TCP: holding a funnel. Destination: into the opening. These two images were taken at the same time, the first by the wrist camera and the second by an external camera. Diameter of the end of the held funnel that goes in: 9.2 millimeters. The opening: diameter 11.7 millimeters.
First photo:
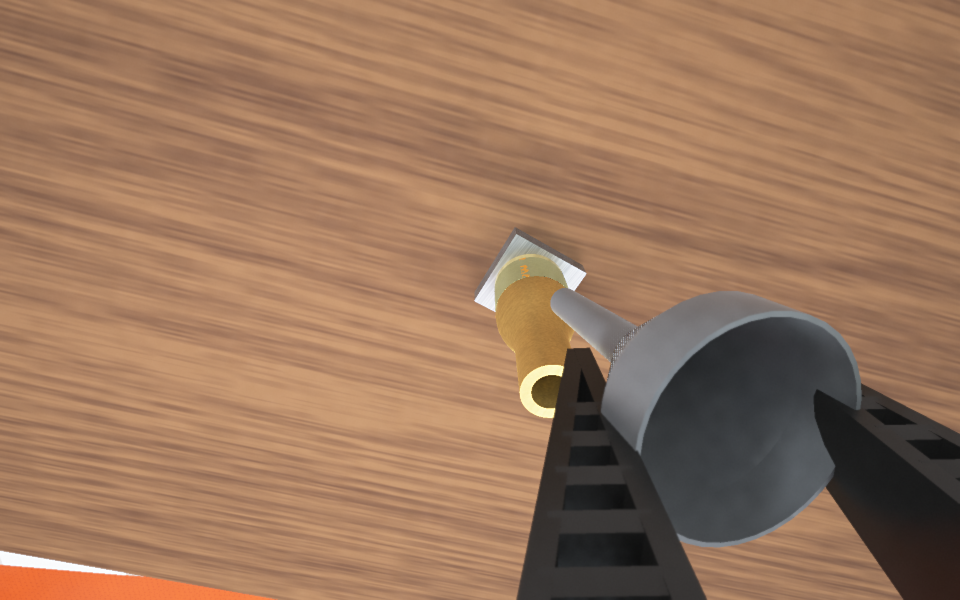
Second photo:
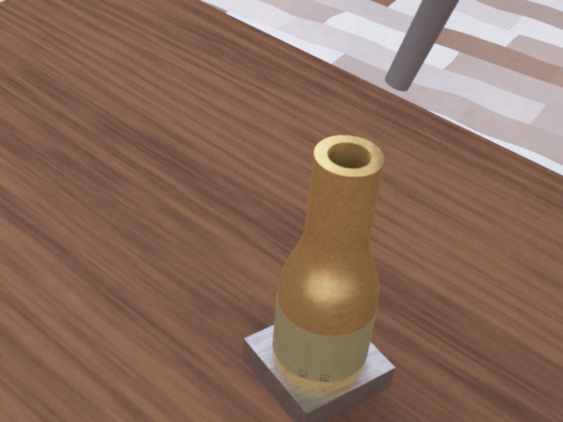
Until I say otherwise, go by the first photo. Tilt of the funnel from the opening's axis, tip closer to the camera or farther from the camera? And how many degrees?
4 degrees farther

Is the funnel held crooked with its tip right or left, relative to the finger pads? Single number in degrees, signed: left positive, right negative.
14

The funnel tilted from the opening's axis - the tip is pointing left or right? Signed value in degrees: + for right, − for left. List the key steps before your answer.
Tip at (563, 301)
50 mm back along its center line: (680, 384)
If it were straight, that would be at (605, 425)
The difference has a component of 83.6 px right
At about 6.09 px/mm, that's 83.6 / 6.09 = 13.7 mm
Its back end leans asin(13.7 / 50) = 16° that way, so its tip points left
=> -16

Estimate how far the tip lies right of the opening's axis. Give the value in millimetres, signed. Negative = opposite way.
9.3

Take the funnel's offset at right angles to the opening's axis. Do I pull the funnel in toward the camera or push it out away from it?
Push it out away from the camera, 30.0 mm.

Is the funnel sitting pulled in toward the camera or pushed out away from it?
Pulled in toward the camera, 30.0 mm.

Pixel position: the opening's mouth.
(551, 392)

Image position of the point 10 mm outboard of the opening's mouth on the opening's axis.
(555, 413)

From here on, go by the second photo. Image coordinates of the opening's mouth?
(349, 155)

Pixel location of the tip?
(396, 83)

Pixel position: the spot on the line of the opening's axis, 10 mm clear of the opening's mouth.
(354, 123)

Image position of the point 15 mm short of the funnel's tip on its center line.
(420, 38)

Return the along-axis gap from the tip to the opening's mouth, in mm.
5.8

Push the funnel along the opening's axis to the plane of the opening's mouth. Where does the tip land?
(393, 101)

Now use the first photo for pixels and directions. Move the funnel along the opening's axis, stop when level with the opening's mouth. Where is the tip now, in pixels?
(560, 292)
